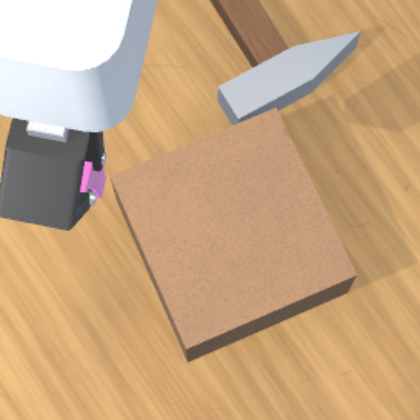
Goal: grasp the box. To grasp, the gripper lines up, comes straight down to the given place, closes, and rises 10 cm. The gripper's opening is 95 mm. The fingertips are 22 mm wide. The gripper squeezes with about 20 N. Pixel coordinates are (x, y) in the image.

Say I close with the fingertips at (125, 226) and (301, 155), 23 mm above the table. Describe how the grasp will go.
It's held firmly, and lifts cleanly.
